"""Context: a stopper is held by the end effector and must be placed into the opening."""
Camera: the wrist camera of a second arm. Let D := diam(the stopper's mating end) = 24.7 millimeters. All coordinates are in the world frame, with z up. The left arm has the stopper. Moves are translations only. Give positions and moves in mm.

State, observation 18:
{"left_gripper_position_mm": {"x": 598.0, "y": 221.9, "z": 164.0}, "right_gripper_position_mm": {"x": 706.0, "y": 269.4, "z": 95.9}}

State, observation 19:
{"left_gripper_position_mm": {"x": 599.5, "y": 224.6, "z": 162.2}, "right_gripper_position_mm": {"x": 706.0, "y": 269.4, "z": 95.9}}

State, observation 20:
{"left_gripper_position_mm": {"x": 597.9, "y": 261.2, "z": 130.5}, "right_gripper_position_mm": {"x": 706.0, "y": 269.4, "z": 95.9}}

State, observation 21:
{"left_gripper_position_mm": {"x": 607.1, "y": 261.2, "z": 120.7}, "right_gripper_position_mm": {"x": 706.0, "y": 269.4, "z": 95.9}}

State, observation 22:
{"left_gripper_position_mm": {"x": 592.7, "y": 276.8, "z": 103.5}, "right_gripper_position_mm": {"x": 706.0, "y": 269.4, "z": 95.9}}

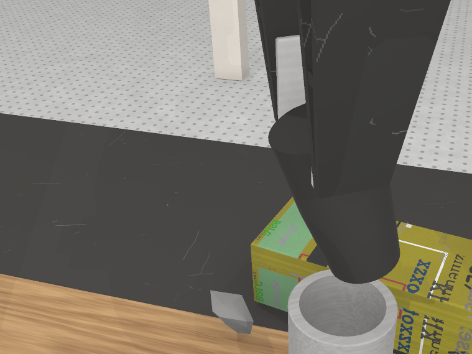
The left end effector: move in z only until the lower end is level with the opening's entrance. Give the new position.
{"x": 592.7, "y": 276.8, "z": 87.4}
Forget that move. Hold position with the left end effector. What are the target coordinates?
{"x": 592.7, "y": 276.8, "z": 103.5}
